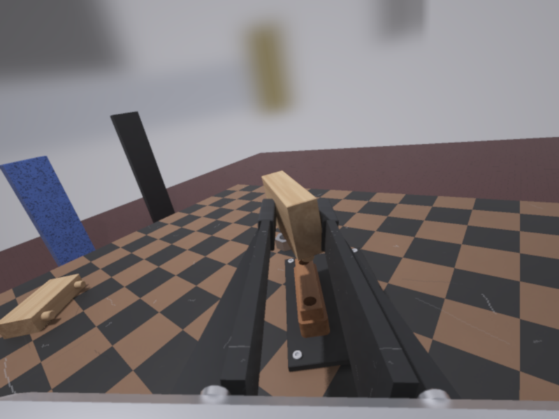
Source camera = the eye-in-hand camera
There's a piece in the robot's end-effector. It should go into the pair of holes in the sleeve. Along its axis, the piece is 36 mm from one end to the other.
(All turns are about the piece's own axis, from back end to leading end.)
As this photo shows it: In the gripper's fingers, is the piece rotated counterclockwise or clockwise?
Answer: Counterclockwise
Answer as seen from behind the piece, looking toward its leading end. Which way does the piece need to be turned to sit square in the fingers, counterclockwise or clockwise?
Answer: Clockwise
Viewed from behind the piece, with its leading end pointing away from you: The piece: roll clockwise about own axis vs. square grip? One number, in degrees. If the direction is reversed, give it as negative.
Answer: -16
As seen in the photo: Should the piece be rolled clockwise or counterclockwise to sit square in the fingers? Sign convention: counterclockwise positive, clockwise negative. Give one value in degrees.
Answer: -16
